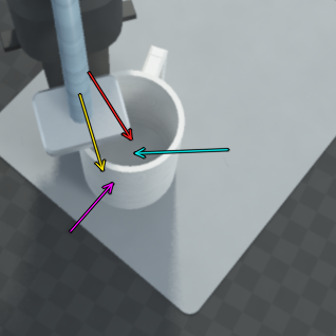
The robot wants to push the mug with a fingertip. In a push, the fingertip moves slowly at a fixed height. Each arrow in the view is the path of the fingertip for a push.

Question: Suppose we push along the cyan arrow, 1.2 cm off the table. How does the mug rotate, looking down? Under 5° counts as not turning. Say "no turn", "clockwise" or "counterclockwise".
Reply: no turn
